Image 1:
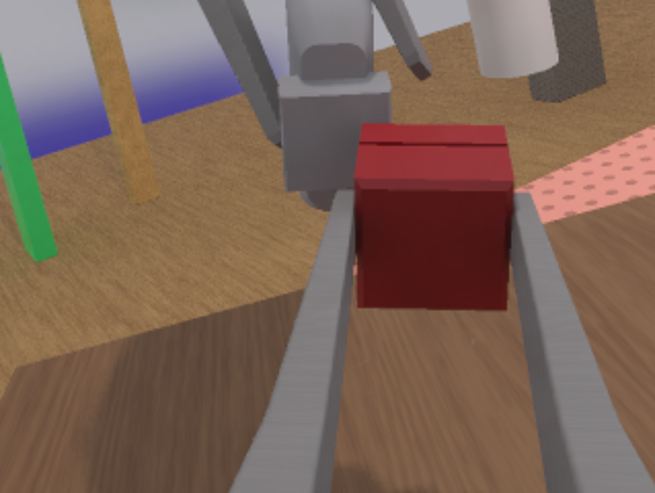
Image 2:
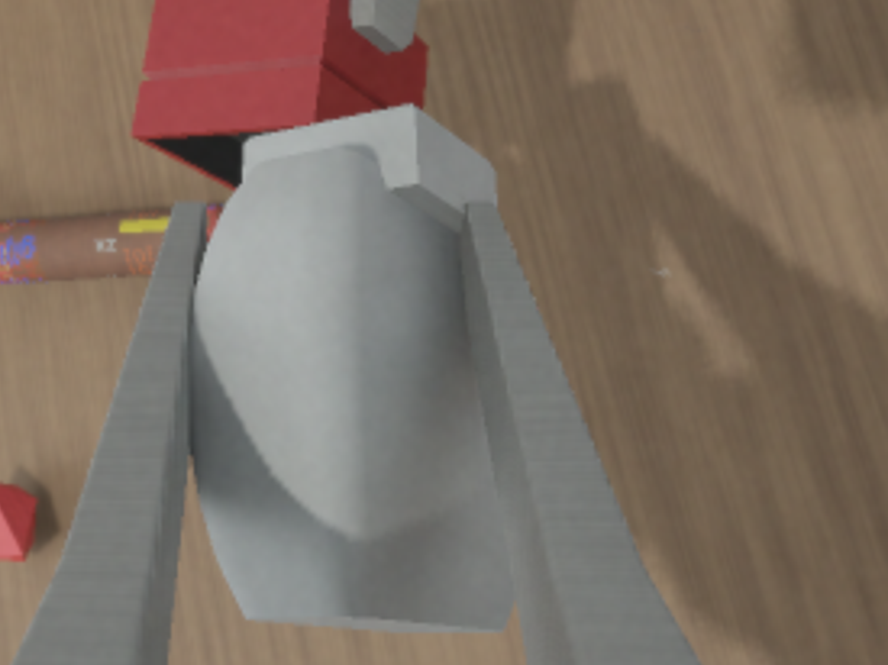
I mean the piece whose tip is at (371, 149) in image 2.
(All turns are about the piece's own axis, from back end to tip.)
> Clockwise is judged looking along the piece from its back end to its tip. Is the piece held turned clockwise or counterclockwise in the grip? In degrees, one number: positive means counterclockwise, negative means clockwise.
30
